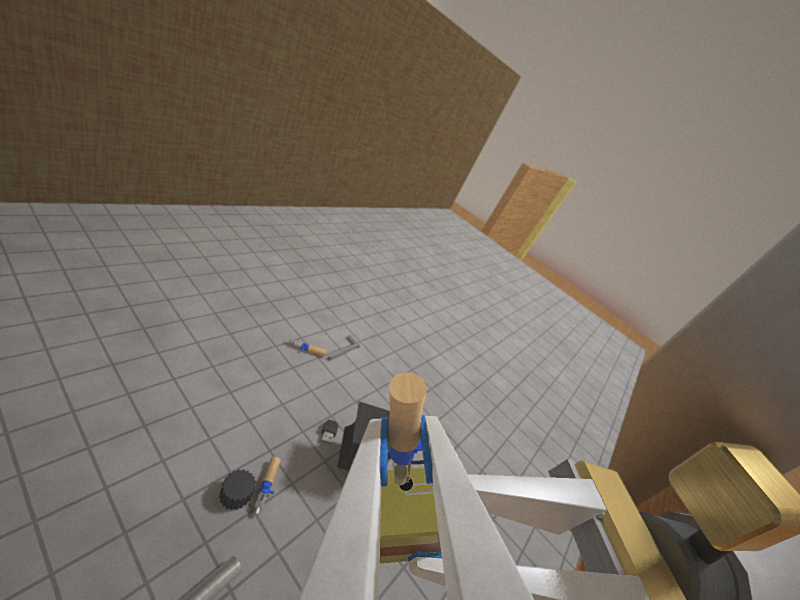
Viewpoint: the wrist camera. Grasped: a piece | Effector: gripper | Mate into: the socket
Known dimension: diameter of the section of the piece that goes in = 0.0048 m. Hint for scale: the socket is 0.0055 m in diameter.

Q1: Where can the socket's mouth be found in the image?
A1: (405, 483)
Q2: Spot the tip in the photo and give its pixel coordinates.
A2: (400, 479)
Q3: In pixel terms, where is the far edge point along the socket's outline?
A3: (405, 476)
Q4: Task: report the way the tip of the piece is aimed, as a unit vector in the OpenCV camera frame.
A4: [-0.04, 0.79, 0.61]
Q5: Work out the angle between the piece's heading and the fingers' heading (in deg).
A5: 66.4°
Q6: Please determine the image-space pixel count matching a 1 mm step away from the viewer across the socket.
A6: 2.5
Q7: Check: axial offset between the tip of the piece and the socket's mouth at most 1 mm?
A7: No
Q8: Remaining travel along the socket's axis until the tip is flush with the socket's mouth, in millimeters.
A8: 6.8 mm
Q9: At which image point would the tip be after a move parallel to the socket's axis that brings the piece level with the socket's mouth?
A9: (400, 487)
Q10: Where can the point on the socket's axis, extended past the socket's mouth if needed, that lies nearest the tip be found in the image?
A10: (405, 475)
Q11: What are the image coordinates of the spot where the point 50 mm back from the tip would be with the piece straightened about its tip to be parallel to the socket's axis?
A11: (394, 402)
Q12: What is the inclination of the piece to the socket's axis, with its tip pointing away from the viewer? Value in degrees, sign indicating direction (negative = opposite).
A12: -0.2
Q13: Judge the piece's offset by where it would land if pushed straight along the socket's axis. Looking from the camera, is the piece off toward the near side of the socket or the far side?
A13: Near side
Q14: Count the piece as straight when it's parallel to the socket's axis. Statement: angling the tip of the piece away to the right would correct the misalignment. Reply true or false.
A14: true
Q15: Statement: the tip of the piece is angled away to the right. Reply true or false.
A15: false
